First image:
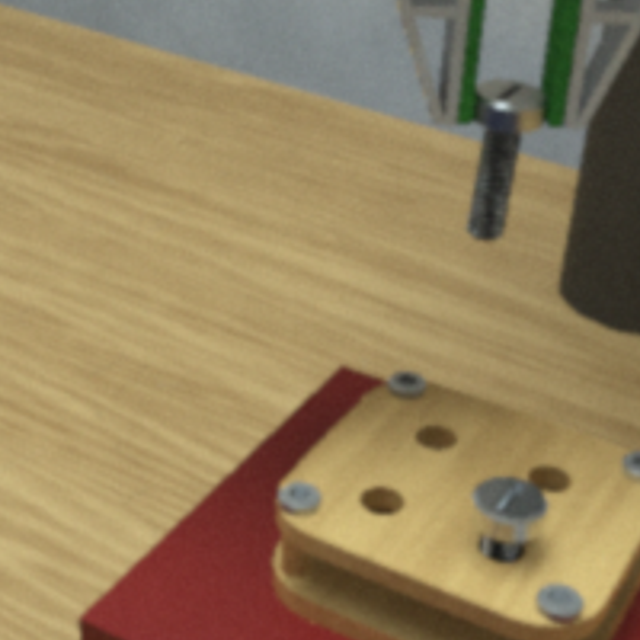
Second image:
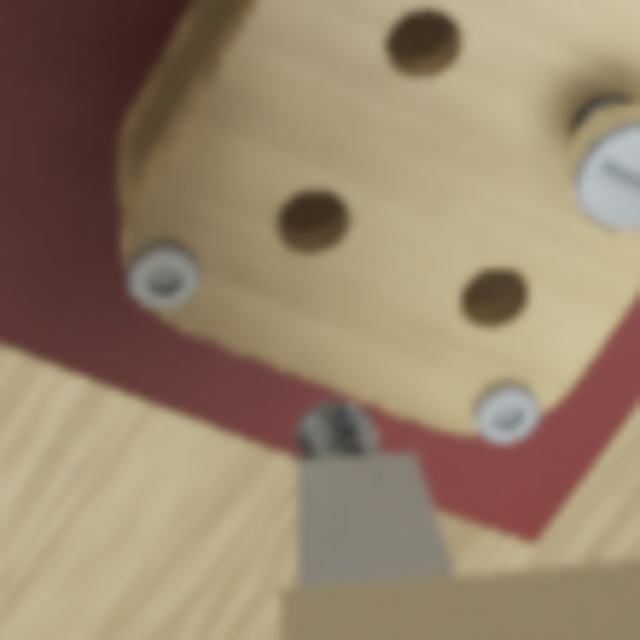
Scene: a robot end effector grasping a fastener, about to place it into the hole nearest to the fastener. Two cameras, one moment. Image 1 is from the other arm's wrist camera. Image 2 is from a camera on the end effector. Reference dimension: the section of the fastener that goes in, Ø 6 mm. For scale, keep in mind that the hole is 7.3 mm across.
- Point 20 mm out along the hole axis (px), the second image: x=343, y=339
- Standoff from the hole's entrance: 37.8 mm
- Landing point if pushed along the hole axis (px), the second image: x=277, y=189
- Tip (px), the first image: x=484, y=233
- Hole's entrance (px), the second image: x=313, y=221
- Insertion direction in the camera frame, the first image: [-0.04, 0.83, 0.56]
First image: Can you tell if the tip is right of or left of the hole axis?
Right
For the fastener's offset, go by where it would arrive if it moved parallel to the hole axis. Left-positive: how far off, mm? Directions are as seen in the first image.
-3.1 mm
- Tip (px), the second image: x=333, y=429
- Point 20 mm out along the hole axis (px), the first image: x=449, y=338
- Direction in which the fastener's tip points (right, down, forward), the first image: [-0.08, 0.83, 0.56]
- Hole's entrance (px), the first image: x=436, y=437
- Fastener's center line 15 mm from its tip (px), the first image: x=500, y=145
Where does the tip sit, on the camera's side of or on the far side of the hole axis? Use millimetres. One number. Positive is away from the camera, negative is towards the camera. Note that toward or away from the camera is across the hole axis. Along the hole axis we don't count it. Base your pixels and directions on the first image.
4.0
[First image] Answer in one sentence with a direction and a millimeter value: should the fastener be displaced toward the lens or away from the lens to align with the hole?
It should be displaced 4.0 mm toward the lens.
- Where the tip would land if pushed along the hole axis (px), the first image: x=456, y=427
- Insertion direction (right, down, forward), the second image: [-0.09, -0.41, 0.91]
